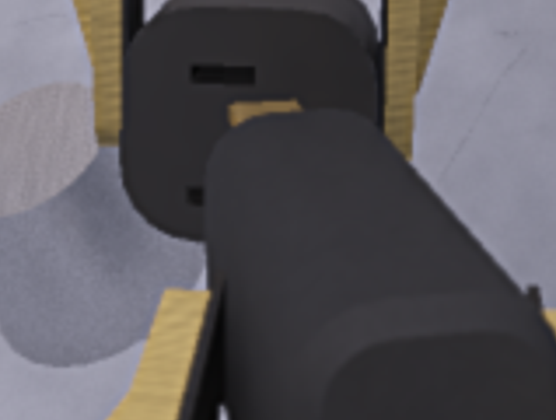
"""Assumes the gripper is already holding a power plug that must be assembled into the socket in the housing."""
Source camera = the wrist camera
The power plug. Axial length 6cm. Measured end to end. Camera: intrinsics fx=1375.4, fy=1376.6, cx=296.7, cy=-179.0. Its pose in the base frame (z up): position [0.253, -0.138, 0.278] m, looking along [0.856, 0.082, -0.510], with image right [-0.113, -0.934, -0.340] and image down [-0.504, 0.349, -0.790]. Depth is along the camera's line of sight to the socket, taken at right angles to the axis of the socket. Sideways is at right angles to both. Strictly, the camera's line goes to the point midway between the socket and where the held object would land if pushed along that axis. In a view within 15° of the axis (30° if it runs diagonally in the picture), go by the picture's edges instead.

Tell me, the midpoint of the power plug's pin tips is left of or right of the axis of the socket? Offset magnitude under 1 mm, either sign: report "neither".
right
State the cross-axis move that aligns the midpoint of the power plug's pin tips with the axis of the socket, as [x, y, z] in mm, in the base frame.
[1.2, 4.8, 2.1]
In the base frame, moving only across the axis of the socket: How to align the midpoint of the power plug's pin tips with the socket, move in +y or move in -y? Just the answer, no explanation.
+y
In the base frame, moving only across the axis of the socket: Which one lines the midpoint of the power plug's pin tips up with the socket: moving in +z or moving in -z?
+z
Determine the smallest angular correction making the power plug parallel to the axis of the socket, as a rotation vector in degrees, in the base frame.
[-7, 5, -12]
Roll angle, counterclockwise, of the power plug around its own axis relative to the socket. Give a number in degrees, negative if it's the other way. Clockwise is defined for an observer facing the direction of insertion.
2
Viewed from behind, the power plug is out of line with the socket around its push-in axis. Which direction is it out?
Counterclockwise
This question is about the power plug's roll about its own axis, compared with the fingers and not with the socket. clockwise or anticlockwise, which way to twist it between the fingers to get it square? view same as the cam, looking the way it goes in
clockwise
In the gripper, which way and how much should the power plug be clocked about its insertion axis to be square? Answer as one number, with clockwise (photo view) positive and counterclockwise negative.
2°
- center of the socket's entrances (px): (221, 136)
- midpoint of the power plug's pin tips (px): (262, 175)
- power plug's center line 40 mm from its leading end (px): (356, 360)
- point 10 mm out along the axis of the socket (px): (208, 165)
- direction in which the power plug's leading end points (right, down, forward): [-0.18, -0.05, 0.98]
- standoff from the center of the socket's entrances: 10.9 mm
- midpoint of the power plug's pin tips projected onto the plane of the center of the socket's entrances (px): (272, 143)
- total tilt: 14°
